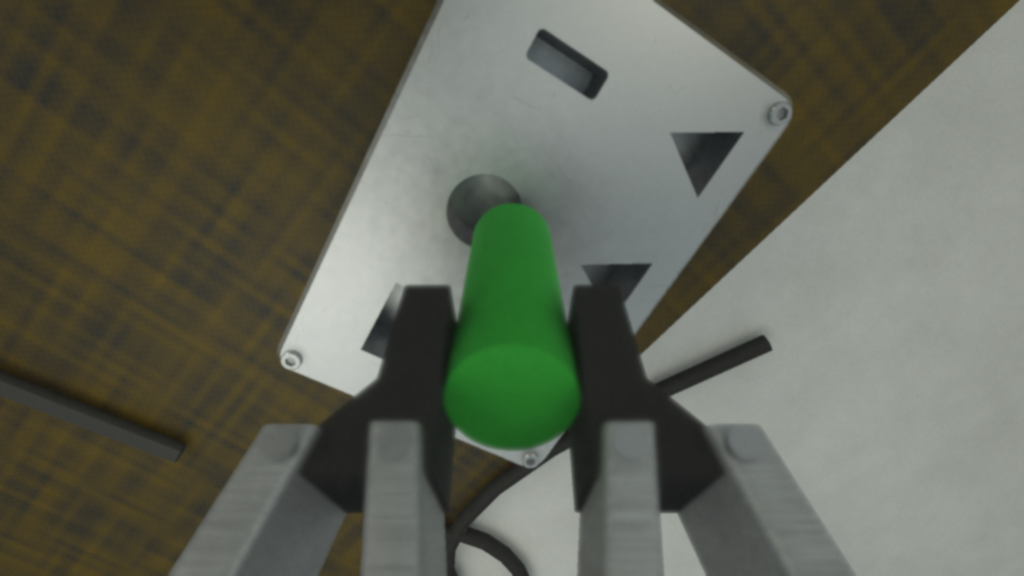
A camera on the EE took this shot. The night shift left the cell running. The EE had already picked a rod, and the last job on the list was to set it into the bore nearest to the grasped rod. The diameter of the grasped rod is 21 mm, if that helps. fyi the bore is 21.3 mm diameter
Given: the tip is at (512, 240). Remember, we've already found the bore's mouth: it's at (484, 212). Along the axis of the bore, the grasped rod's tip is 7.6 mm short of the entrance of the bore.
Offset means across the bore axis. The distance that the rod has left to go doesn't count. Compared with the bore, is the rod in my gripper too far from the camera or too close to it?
It's too far from the camera.
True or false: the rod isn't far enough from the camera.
False
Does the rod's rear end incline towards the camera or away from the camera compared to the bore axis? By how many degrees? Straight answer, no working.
away, 5°
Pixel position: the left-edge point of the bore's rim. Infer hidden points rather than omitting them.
(447, 218)
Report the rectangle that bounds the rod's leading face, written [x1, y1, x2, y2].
[473, 203, 550, 275]
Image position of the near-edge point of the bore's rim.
(478, 174)
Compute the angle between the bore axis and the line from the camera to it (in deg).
14°
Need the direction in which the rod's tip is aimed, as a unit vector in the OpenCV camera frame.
[0.00, -0.47, 0.88]
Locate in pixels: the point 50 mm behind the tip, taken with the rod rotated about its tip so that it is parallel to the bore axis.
(530, 323)
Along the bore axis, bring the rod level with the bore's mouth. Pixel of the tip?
(510, 232)
